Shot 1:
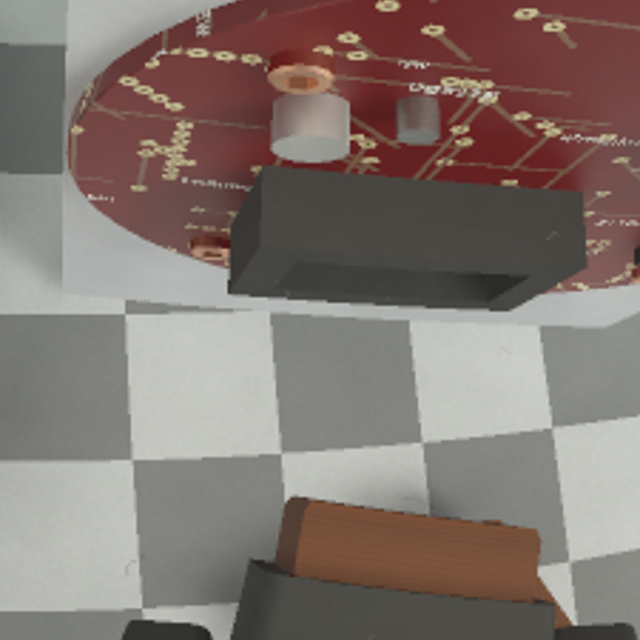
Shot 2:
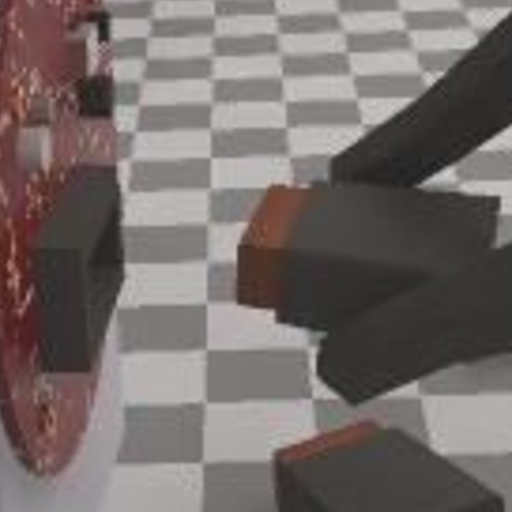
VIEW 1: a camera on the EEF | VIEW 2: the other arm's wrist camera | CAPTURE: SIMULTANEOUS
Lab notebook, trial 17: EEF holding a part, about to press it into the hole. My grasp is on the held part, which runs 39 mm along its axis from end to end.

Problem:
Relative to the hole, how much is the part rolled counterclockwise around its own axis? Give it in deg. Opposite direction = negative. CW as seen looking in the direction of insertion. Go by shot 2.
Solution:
1

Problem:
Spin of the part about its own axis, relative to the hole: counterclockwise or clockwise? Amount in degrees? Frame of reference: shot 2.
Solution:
counterclockwise, 1°

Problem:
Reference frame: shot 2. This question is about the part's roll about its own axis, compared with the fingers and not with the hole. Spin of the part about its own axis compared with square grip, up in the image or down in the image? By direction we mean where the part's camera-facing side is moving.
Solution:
up

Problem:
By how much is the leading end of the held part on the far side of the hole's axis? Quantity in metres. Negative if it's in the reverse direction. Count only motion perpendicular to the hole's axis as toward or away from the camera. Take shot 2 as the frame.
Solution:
-0.0021

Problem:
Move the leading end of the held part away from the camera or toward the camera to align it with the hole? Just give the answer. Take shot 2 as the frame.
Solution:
away

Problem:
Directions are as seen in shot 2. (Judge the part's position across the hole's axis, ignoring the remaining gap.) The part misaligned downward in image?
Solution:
No

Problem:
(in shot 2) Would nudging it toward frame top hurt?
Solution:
Yes

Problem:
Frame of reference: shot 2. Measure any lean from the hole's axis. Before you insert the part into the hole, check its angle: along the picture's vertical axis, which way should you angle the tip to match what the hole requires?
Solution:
Down

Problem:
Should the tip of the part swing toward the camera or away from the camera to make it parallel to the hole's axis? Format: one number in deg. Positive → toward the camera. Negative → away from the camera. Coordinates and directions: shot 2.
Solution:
5

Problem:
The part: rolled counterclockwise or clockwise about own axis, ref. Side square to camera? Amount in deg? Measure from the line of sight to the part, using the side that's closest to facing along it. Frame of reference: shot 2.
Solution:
counterclockwise, 27°
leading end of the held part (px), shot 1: [412, 513]
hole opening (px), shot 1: [399, 284]
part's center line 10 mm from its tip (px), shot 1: [396, 610]
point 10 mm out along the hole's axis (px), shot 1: [400, 374]
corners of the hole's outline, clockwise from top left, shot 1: [296, 261], [531, 276], [488, 302], [273, 289]
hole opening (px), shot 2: [104, 264]
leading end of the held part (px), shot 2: [252, 242]
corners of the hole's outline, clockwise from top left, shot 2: [115, 198], [119, 266], [93, 335], [88, 262]
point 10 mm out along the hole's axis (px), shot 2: [163, 265]
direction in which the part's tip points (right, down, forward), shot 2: [-0.98, -0.14, 0.17]
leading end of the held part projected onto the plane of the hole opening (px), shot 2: [103, 239]
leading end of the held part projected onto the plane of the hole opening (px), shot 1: [411, 274]

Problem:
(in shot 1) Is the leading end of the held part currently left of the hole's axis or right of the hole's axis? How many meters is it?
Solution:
right, 0.0012 m
